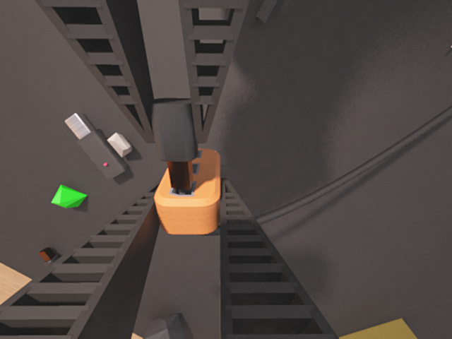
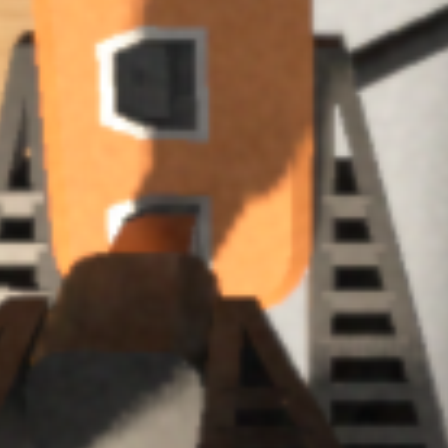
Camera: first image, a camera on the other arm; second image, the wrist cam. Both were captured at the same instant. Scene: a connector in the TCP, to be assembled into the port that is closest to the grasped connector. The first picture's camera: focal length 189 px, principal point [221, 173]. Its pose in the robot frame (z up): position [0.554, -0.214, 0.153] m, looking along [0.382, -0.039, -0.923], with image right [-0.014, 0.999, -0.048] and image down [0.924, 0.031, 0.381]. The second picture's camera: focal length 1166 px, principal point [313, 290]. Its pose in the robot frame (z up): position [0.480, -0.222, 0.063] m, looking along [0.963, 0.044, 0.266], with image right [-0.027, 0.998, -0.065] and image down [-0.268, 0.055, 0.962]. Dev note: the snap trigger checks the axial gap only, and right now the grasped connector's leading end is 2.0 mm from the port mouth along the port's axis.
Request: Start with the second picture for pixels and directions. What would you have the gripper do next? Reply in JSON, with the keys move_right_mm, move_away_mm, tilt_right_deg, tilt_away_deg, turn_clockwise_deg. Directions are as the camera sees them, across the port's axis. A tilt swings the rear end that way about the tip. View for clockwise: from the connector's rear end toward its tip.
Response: {"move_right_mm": 0.0, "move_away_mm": 0.0, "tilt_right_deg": 0, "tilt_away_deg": 0, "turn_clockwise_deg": 0}
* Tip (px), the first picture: [182, 183]
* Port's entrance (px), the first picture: [182, 188]
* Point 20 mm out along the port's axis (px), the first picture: [177, 138]
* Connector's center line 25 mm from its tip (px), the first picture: [174, 117]
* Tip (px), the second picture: [159, 253]
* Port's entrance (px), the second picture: [161, 245]
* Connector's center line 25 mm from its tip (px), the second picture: [123, 382]
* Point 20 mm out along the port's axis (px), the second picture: [135, 339]
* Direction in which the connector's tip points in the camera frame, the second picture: [-0.02, -0.41, 0.91]
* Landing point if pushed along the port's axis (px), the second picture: [161, 245]
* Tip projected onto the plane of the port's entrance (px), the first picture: [182, 188]
